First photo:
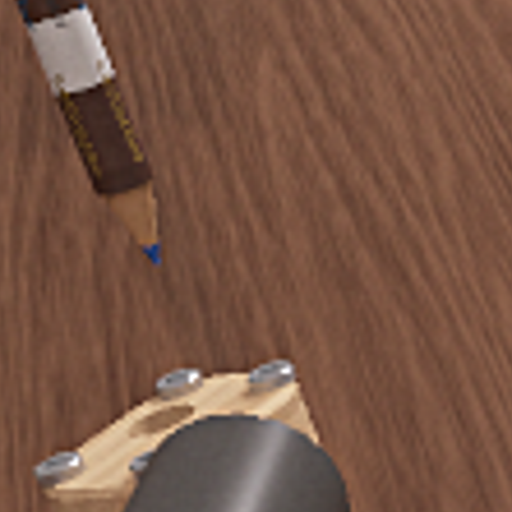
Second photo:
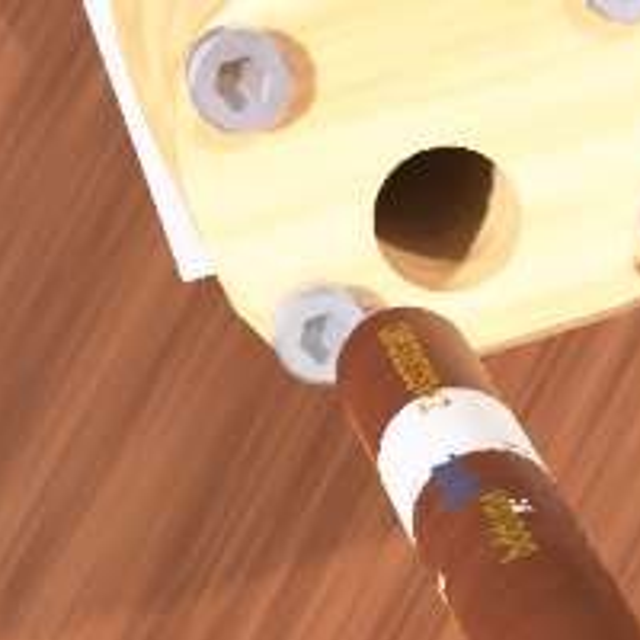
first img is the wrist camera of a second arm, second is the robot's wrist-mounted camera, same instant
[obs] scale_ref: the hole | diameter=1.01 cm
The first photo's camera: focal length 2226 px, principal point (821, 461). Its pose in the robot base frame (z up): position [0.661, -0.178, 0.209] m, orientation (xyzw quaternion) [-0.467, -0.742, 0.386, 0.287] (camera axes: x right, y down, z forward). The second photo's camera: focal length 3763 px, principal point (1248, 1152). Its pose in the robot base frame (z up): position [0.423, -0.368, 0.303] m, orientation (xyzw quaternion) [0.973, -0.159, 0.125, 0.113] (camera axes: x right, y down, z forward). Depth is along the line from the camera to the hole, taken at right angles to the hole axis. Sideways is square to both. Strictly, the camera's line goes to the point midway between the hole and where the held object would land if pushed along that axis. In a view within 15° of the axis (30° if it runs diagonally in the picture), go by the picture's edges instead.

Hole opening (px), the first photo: (160, 420)
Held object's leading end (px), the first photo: (157, 263)
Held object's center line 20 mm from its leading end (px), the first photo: (102, 129)
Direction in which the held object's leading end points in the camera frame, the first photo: [0.26, 0.88, 0.40]
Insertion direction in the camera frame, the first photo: [0.26, 0.88, 0.40]
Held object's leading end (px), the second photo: (371, 311)
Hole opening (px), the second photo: (448, 220)
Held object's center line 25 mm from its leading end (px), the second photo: (448, 449)
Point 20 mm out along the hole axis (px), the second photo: (508, 313)
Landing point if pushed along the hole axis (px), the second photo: (317, 215)
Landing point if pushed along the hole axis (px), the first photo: (210, 393)

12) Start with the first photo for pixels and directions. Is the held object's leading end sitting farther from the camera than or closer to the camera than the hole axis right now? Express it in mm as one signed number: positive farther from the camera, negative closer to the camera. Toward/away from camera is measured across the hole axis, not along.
3.6

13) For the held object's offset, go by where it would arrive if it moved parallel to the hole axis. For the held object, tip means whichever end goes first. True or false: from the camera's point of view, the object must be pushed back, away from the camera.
False

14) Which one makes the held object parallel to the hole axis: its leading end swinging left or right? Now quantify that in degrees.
0°
